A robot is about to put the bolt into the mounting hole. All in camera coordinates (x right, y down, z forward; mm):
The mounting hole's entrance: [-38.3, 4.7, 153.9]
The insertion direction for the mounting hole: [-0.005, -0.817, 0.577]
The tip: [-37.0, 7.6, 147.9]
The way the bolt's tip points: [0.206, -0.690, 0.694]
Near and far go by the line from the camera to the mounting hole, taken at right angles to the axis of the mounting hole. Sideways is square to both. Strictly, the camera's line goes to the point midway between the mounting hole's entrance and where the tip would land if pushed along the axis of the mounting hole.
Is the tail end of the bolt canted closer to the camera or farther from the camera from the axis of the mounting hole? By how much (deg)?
closer, 6 deg
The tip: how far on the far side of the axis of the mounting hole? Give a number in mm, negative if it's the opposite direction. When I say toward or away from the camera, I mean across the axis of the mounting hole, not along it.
-4
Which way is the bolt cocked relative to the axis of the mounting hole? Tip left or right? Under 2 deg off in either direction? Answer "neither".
right
